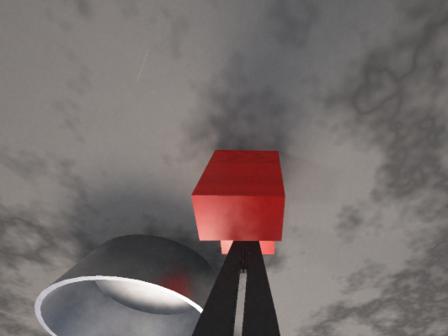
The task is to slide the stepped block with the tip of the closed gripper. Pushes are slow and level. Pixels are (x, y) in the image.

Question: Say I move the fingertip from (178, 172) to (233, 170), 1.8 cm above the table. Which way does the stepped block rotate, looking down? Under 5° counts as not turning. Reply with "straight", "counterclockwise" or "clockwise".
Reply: clockwise

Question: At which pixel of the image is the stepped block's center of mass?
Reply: (245, 202)

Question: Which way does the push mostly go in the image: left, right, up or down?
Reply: right
